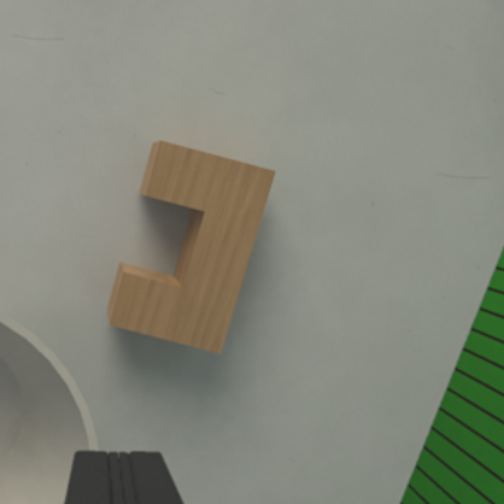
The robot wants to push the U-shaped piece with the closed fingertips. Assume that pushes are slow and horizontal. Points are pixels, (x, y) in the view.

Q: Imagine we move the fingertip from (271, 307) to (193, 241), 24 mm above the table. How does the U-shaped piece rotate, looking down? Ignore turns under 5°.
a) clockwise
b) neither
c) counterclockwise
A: b
